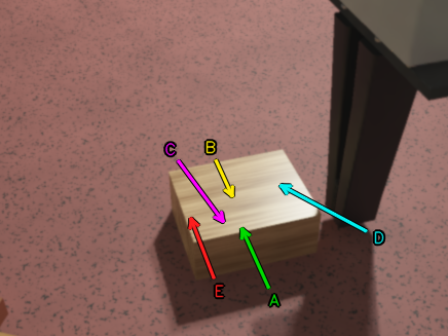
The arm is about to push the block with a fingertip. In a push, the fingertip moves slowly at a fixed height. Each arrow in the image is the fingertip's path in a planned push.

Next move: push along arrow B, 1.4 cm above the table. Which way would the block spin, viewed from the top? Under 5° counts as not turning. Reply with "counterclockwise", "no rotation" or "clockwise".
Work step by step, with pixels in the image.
The push goes from (216, 160) to (232, 195).
In the image, it goes mostly down.
The center of mass is at (241, 211).
The push's line passes through the center of mass.
Pushing down, through the center of mass, slides it with almost no turn.
Answer: no rotation
